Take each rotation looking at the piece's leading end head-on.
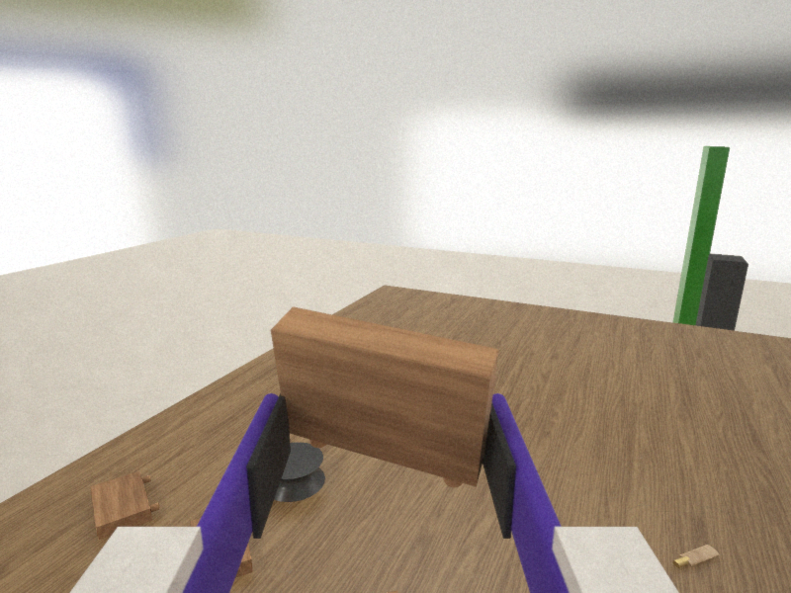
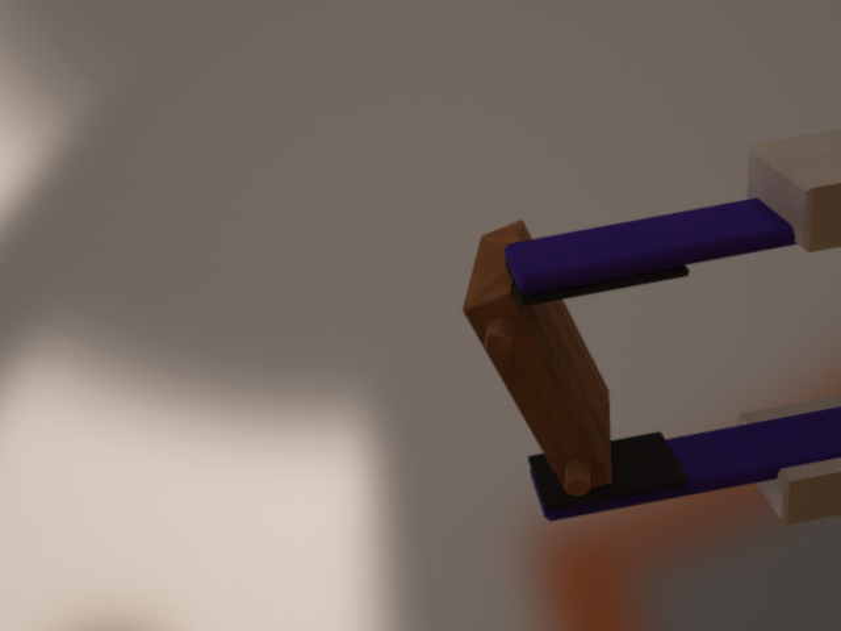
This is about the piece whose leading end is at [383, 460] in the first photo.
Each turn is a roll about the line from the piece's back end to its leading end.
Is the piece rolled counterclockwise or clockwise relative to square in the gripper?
counterclockwise
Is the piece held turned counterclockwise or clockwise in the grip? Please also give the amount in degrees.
counterclockwise, 20°
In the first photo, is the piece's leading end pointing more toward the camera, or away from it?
away
